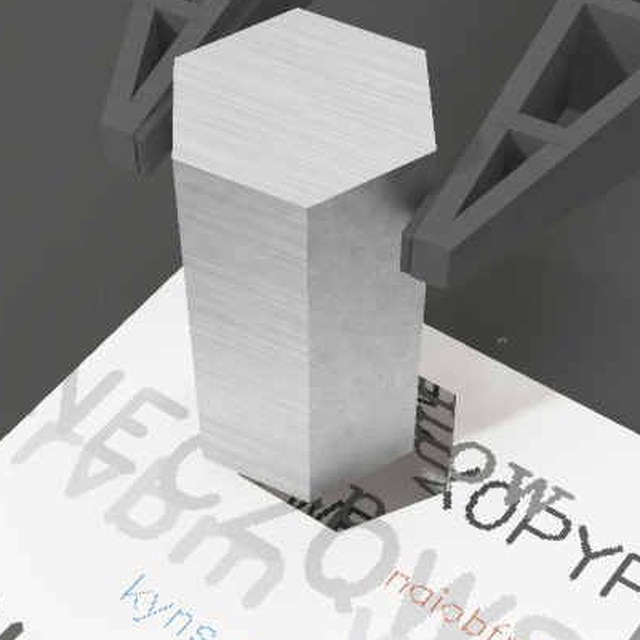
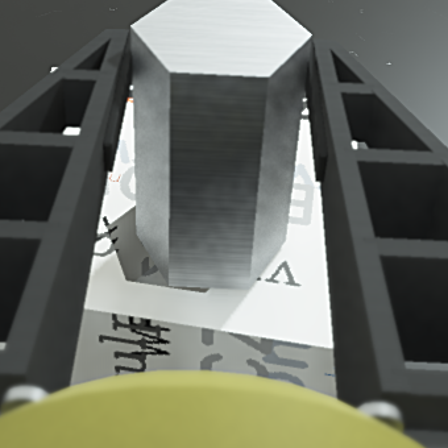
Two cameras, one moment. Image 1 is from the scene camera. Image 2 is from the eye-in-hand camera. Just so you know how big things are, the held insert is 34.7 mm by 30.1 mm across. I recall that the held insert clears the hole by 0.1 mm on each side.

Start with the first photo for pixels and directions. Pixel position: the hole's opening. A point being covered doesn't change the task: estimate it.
[348, 434]
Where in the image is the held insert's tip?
[305, 406]
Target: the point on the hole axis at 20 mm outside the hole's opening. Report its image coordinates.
[350, 341]
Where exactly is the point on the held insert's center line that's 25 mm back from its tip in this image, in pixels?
[304, 286]
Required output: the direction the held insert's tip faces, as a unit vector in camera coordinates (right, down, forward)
[0.02, 0.55, 0.84]
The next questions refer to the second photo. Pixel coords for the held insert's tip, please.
[211, 237]
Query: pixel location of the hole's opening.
[179, 237]
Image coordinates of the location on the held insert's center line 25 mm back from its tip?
[215, 154]
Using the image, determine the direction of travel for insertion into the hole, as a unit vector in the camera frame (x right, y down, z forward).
[-0.04, 0.82, 0.58]
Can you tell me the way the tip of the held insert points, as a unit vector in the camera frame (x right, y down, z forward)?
[-0.04, 0.82, 0.58]
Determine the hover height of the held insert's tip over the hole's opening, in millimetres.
1.2
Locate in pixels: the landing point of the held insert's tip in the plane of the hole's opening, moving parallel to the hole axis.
[211, 241]
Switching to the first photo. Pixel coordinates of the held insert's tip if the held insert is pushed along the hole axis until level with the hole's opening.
[305, 412]
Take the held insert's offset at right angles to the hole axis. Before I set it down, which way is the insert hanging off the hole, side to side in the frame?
Left
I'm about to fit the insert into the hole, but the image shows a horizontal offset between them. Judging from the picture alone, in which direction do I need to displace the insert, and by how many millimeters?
Right, 6.2 mm.
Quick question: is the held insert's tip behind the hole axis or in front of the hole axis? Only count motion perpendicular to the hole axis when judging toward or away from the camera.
behind
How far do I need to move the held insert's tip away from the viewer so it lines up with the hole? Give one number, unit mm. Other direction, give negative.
-4.1
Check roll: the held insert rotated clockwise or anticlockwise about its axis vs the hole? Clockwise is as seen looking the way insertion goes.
anticlockwise
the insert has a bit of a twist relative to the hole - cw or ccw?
ccw
